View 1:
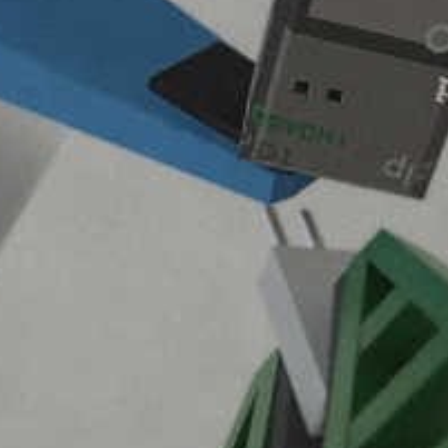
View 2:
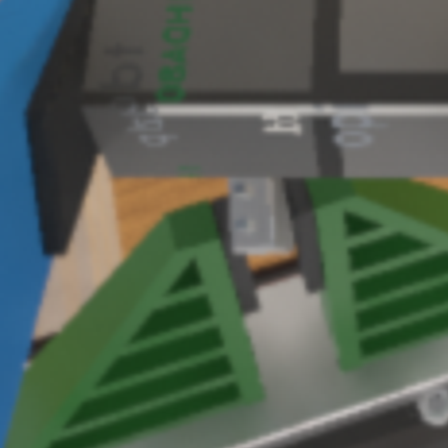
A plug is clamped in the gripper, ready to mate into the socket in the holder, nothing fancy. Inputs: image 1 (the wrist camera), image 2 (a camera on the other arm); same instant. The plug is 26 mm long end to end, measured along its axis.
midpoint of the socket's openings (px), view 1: [318, 92]
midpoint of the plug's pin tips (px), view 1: [285, 211]
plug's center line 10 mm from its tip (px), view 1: [313, 284]
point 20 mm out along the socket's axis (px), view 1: [306, 213]
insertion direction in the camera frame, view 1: [0.05, -0.62, 0.78]
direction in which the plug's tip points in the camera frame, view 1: [-0.27, -0.63, 0.73]
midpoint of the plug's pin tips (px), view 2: [240, 206]
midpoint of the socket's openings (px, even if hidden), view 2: [255, 120]
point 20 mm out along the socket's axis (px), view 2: [272, 203]
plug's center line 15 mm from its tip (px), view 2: [260, 213]
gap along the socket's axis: 16.8 mm
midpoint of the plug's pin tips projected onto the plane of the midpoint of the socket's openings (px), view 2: [222, 135]
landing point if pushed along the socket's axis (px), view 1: [297, 111]
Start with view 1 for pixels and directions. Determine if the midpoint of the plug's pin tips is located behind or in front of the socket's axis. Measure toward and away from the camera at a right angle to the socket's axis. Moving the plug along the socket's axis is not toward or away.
behind
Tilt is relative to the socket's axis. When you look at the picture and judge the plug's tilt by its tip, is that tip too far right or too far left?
The tip is too far left.
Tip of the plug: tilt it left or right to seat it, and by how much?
Right by 19°
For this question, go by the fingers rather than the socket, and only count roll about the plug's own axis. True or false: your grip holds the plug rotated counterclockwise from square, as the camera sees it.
True
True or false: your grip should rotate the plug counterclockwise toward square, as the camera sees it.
False
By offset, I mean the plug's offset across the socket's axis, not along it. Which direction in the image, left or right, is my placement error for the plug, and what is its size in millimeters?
Left, 1.9 mm
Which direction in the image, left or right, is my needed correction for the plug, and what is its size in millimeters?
Right, 1.9 mm
